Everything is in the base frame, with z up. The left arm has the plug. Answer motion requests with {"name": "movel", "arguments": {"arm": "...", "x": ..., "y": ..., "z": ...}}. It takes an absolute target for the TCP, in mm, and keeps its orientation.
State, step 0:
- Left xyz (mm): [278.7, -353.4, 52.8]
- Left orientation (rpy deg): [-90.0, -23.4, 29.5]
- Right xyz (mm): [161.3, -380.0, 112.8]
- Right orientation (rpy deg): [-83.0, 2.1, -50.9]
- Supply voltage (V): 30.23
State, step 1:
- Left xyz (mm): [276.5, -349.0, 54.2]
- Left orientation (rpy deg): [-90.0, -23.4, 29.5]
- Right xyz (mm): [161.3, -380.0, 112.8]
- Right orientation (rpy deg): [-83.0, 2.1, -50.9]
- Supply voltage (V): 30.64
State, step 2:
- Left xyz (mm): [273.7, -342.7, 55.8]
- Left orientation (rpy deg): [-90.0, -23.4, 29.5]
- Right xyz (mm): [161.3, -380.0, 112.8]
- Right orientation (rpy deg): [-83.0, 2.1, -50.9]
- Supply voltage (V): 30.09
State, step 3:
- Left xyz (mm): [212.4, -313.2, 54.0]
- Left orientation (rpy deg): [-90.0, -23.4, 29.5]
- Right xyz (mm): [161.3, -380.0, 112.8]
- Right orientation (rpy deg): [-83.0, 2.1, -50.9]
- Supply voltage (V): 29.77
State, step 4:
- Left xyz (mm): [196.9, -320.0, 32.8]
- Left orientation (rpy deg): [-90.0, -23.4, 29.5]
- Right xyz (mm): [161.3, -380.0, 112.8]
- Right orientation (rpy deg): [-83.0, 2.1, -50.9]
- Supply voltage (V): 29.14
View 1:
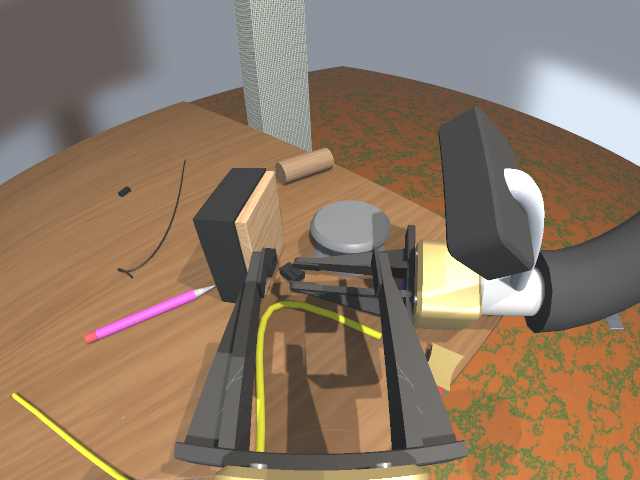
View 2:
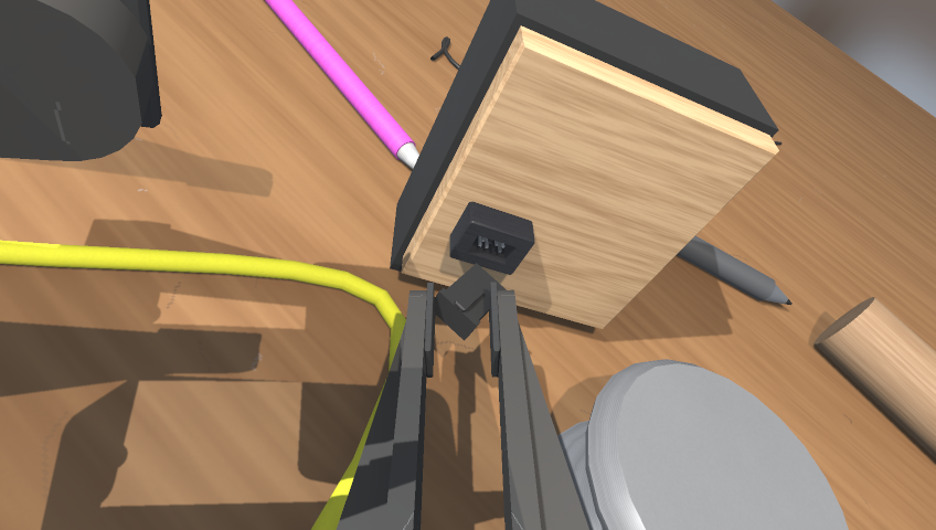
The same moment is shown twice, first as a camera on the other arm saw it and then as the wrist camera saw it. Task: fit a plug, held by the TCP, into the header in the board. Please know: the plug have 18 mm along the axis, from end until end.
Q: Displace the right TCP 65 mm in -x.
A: {"name": "movel", "arguments": {"arm": "right", "x": 96.3, "y": -380.0, "z": 112.8}}

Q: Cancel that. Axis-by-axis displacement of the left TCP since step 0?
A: [-81.8, 33.4, -20.0]
